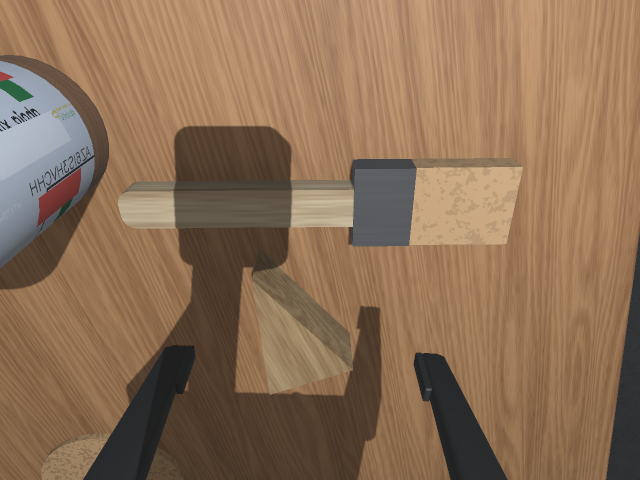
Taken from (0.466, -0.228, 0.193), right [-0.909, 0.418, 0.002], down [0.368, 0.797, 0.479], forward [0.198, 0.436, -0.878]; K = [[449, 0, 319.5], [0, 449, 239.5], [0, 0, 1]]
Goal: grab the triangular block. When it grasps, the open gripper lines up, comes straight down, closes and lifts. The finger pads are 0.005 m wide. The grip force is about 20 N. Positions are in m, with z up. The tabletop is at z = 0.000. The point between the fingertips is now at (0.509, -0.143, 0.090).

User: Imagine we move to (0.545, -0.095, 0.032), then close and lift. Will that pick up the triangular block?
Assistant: No

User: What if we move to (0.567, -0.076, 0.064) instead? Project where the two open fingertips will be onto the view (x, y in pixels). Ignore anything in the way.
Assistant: (181, 455) and (330, 459)

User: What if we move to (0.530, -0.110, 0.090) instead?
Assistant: (197, 437) and (390, 442)

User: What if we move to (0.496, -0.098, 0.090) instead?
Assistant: (300, 430) and (493, 435)

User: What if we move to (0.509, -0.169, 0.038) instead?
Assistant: (191, 206) and (366, 212)
